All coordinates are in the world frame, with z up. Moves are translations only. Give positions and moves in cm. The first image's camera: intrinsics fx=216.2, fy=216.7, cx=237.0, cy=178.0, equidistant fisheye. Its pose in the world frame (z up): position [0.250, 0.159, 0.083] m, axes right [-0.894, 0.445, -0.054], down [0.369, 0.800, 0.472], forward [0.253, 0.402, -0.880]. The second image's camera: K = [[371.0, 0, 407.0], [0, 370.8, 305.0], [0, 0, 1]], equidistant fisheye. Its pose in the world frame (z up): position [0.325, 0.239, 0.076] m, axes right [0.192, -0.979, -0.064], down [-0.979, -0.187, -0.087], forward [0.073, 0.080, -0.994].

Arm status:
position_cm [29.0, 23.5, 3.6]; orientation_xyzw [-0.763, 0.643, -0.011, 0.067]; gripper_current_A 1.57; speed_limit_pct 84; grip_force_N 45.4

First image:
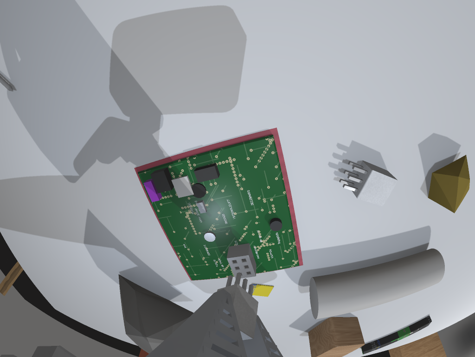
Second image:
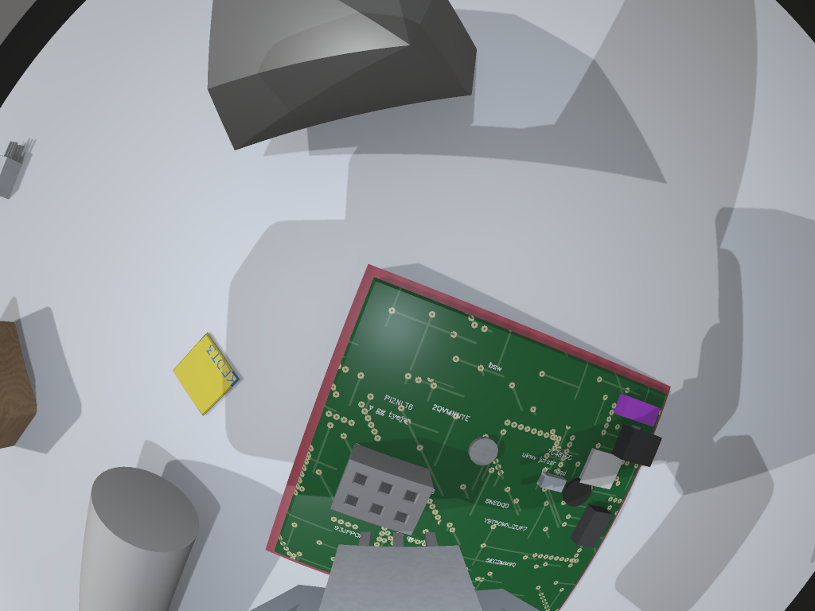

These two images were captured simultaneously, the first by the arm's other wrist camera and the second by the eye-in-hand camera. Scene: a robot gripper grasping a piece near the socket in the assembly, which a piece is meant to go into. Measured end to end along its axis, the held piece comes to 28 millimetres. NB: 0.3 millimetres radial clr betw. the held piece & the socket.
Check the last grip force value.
45.4 N
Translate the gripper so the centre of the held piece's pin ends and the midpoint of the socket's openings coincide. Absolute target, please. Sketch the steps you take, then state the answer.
Now at [29.0, 23.5, 3.6]
Move by [0.3, 0.5, -1.3]
x: 29.0 + 0.3 = 29.3
y: 23.5 + 0.5 = 24.0
z: 3.6 - 1.3 = 2.3
Answer: [29.3, 24.0, 2.3]
